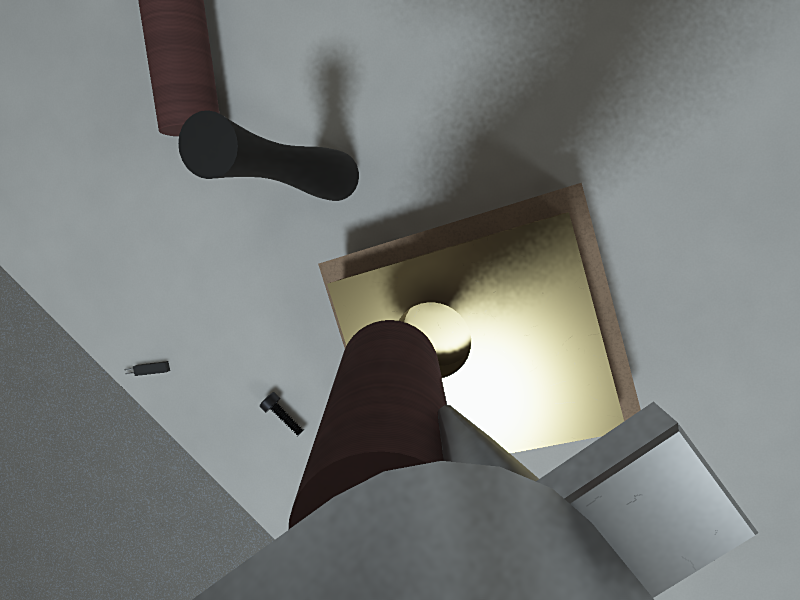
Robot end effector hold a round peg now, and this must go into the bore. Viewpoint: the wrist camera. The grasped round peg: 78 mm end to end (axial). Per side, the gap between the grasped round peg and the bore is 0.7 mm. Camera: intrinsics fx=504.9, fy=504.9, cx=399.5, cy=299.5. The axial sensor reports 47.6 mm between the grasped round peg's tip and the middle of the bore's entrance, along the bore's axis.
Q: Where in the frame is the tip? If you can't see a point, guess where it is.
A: (390, 366)
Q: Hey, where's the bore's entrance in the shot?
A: (431, 341)
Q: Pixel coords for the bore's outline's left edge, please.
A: (393, 339)
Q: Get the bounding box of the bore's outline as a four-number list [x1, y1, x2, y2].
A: [393, 302, 471, 379]
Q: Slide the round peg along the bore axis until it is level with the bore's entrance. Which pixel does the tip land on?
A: (417, 333)
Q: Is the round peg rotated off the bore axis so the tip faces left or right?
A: Left
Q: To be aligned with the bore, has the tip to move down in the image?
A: Yes
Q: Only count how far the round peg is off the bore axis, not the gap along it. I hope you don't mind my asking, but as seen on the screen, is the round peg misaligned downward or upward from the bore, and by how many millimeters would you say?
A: Upward, 3.0 mm
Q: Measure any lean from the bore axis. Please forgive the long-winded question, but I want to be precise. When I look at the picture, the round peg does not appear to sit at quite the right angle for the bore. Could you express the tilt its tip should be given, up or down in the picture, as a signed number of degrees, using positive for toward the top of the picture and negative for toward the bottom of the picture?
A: -4°
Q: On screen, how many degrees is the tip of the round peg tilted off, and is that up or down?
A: 4°, up
